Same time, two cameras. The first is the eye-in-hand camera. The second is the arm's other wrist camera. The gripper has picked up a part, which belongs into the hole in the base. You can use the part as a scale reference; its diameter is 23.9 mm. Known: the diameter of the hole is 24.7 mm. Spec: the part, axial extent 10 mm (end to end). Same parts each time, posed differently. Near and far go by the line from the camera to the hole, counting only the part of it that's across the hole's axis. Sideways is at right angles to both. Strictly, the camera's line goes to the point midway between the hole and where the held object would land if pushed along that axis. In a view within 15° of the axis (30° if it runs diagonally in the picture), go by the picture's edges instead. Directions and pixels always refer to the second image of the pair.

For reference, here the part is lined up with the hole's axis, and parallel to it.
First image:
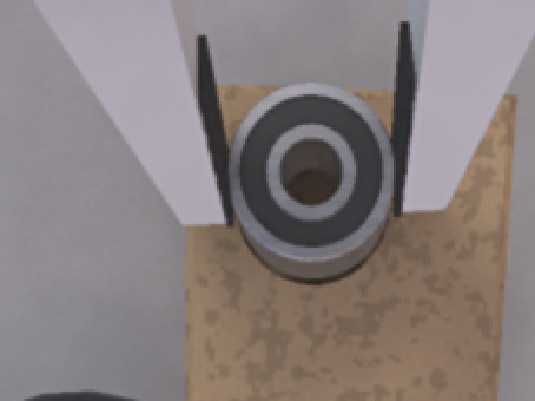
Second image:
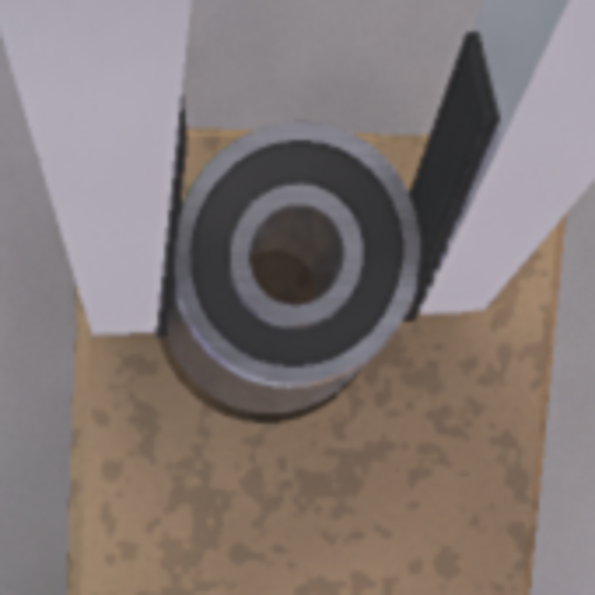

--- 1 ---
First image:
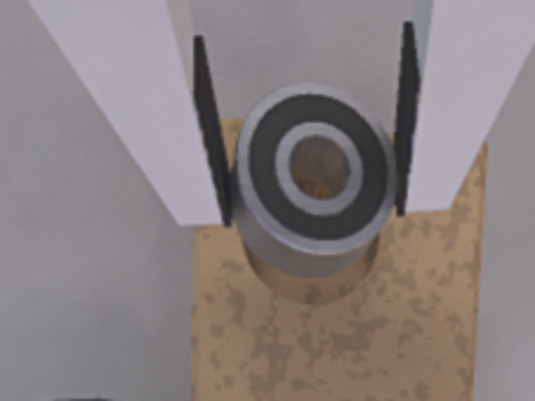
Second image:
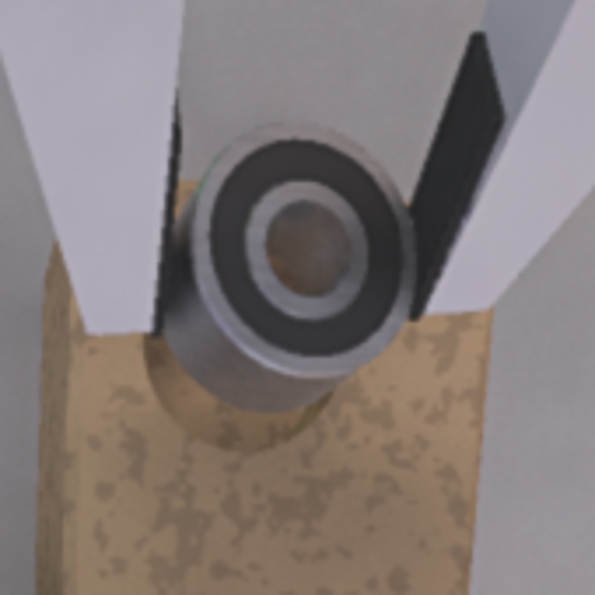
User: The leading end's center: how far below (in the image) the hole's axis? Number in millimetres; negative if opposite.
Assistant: -1
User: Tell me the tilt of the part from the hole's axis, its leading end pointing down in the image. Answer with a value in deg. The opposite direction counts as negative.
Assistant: 6
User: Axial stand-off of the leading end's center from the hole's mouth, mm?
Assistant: 13 mm

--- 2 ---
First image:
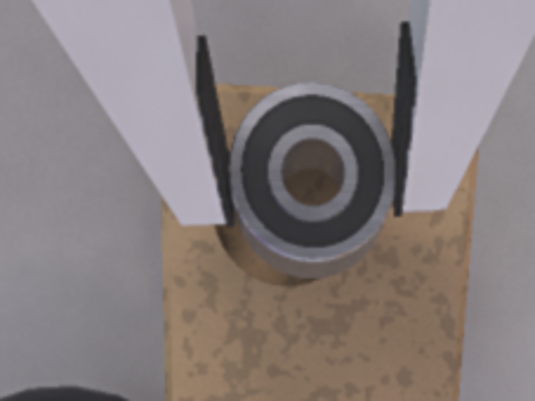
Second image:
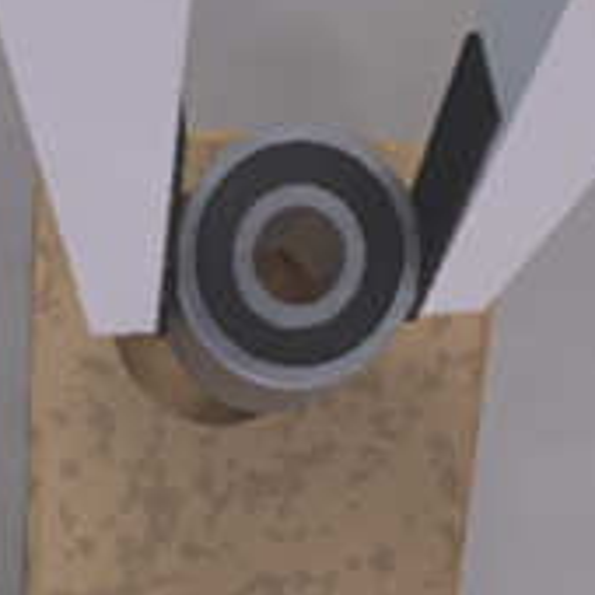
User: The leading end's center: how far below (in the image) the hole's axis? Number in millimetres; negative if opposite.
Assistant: 0
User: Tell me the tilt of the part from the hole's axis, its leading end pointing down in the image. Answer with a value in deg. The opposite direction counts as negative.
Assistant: 5
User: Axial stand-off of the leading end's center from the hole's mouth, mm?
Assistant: 7 mm

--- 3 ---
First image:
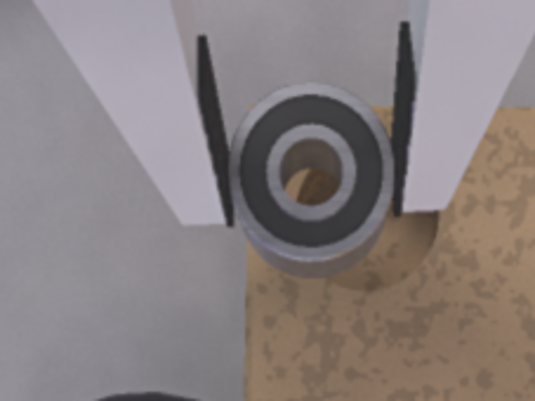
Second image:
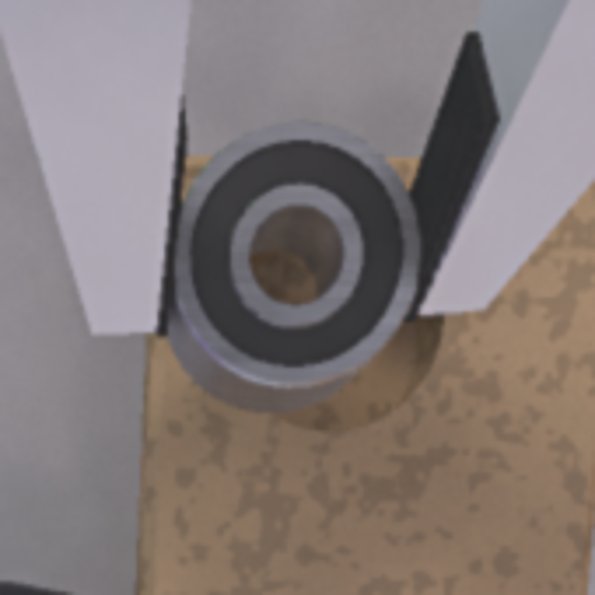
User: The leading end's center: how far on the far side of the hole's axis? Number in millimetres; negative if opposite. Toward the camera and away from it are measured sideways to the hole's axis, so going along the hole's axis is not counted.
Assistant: -5
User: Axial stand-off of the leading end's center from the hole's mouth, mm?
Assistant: 10 mm
